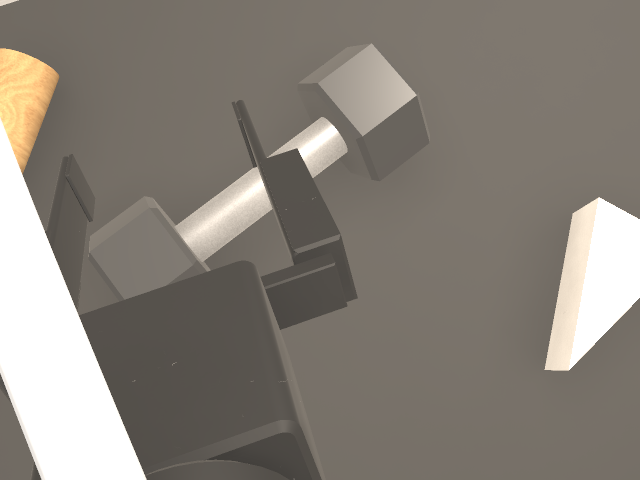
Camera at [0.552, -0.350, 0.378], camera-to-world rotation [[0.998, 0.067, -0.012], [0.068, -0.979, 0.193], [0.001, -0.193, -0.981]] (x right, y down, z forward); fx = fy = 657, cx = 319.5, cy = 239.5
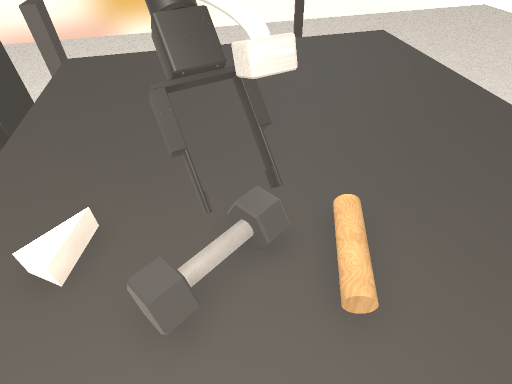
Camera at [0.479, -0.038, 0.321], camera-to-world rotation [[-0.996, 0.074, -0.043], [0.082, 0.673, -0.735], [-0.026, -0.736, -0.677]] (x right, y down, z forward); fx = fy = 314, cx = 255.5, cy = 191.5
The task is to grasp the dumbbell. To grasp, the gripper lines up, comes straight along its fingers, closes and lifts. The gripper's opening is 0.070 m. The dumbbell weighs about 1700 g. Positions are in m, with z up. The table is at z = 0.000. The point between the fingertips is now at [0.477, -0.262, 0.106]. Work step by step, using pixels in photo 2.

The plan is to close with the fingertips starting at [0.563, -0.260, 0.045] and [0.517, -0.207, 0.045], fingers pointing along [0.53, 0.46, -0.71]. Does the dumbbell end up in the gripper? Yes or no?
Open fingertips: [169, 246] and [210, 285]
Their height above the table: 0.045 m
Way in: clear.
The fingers overlap it by 0.009 m from their tips.
They meet a corner or a slope.
That's too steep for friction to hold.
Answer: No
